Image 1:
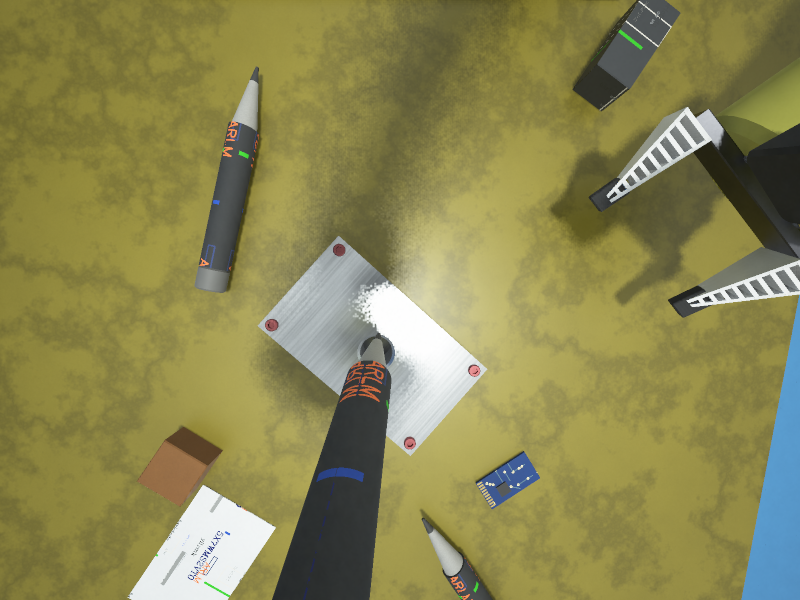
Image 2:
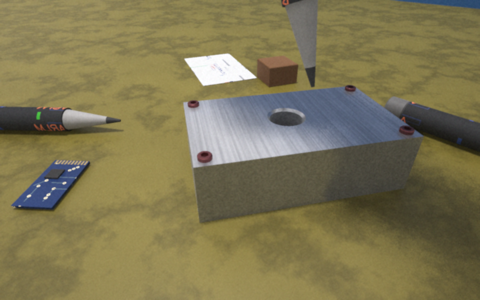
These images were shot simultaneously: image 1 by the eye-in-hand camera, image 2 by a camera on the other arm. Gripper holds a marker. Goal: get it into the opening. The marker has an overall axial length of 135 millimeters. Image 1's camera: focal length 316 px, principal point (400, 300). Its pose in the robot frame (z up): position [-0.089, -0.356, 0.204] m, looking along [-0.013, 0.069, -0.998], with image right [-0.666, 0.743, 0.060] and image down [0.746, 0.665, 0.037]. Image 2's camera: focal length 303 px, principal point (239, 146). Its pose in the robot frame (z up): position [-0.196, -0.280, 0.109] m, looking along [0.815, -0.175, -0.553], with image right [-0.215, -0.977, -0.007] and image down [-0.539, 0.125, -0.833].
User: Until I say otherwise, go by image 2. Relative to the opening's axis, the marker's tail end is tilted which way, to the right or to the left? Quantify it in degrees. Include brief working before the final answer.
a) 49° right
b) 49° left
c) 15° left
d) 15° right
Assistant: Leading end at (312, 86)
30 mm back along its center line: (303, 19)
If it were straight, that would be at (322, 19)
The difference has a component of 18.0 px to the left
At about 2.37 px/mm, that's 18.0 / 2.37 = 7.6 mm
Its tail end leans asin(7.6 / 30) = 15° that way, so its leading end points to the right
Answer: c

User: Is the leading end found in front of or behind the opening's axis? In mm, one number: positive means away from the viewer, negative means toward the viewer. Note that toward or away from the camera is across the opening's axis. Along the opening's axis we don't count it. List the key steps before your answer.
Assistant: Leading end at (312, 86), opening at (286, 116)
Gap along the axis ≈ 20.6 mm
Pushed straight in, it lands at (307, 124)
Its miss has a component of 6.2 px toward the viewer
Scale that way ≈ 0.91 px/mm
Offset = 6.2 / 0.91 = 6.8 mm
Answer: -6.8

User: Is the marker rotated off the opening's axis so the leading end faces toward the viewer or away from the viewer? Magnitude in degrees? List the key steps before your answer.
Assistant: If it were straight, the marker would be seen about 68° from end-on
It's seen about 81° from end-on
Its tail end leans 81 - 68 = 13° away from the viewer, so its leading end points toward the viewer
Answer: 13° toward
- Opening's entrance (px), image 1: (376, 352)
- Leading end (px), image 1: (378, 334)
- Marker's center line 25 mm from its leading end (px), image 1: (372, 362)
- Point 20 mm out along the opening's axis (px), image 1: (375, 361)
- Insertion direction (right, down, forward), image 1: [-0.06, -0.04, 1.00]
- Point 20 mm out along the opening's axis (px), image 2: (289, 81)
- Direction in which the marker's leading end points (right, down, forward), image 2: [0.21, 0.93, 0.31]
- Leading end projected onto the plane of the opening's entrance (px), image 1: (379, 328)
